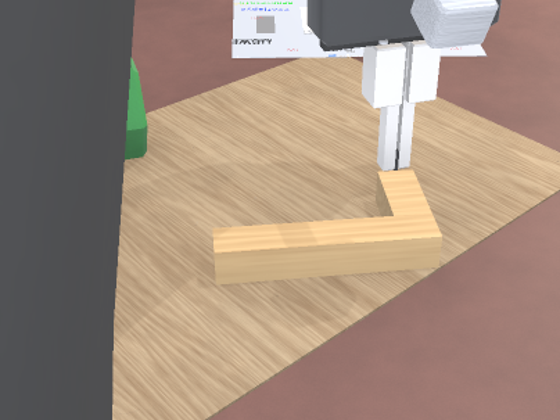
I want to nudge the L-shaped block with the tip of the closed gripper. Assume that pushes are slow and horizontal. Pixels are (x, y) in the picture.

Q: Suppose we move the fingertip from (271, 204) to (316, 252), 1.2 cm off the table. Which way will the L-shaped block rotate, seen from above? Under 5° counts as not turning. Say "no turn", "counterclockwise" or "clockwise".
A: counterclockwise
